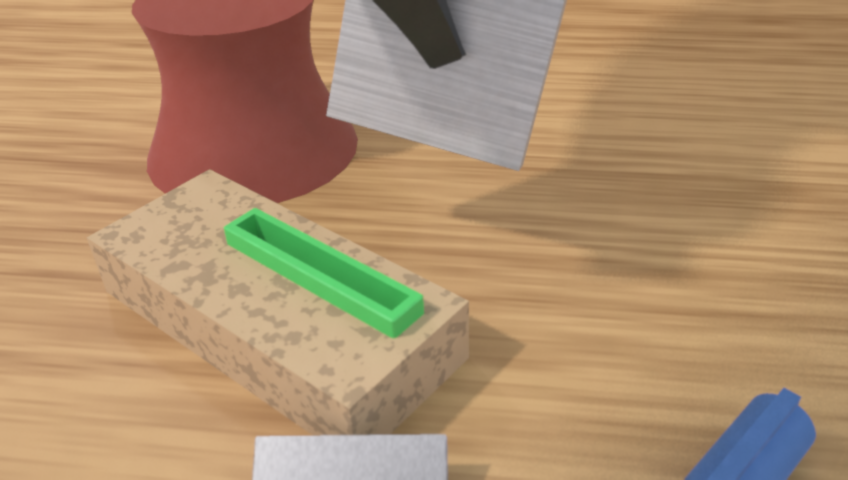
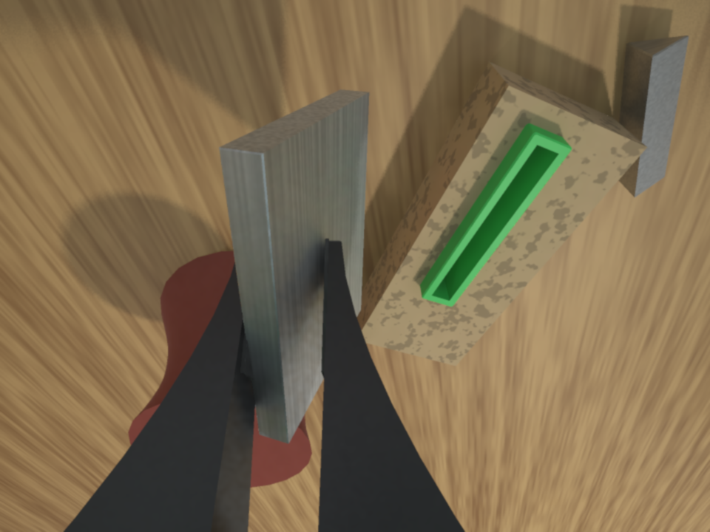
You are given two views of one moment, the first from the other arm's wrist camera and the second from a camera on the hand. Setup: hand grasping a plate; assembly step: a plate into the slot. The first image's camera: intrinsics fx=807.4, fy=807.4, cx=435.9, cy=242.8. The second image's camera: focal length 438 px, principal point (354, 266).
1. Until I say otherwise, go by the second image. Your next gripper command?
Swing the plate's rear end 15 degrees right and 14 degrees away from the camera, pivoting on its leading end. Turn it 21 degrees clockwise, as seen from its rear end. Move the plate 32 mm right and 25 mm away from the camera. Then slide it straight in.
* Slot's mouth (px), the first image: (317, 258)
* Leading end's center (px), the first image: (423, 141)
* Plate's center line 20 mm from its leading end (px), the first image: (439, 66)
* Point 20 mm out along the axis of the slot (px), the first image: (307, 191)
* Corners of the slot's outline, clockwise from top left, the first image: (235, 225), (254, 213), (410, 295), (391, 310)
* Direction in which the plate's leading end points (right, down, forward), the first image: [-0.21, 0.90, 0.38]
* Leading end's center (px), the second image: (352, 213)
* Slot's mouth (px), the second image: (487, 233)
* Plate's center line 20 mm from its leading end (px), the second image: (318, 254)
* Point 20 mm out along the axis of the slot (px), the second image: (506, 281)
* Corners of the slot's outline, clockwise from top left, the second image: (537, 144), (559, 153), (449, 300), (431, 295)
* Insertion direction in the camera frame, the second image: [0.00, -0.64, 0.77]
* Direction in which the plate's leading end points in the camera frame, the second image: [0.32, -0.49, 0.81]
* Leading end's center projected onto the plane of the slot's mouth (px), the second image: (352, 183)
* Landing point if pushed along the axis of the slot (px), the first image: (425, 185)
